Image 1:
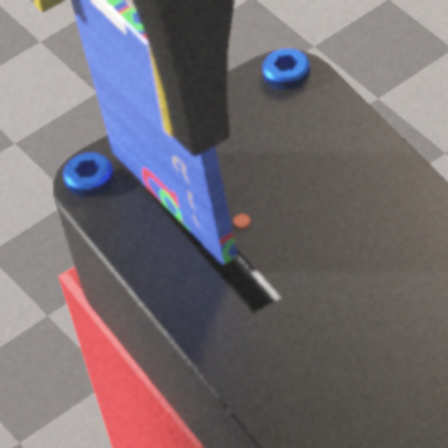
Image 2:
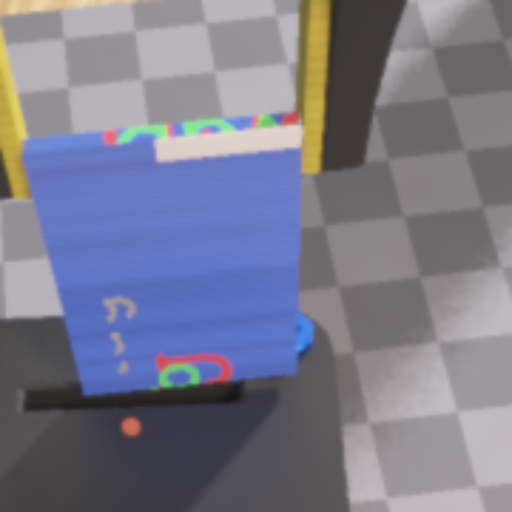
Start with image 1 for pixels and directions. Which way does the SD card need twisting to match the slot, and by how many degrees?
Clockwise, 3.3°
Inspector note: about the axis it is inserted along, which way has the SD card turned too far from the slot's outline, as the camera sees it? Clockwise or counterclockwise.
counterclockwise
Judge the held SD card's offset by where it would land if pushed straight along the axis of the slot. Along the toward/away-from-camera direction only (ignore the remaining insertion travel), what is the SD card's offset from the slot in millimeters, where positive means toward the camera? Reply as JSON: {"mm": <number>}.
{"mm": -5.9}
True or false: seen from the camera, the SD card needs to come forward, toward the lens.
True
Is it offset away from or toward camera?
Away
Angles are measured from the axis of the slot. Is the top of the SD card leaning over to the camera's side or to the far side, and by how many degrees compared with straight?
To the camera's side, 1.6 degrees.
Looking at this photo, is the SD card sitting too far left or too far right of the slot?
It's sitting too far left.
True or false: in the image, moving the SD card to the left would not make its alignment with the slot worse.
False
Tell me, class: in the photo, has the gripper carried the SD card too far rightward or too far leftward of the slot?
It has carried it too far leftward.
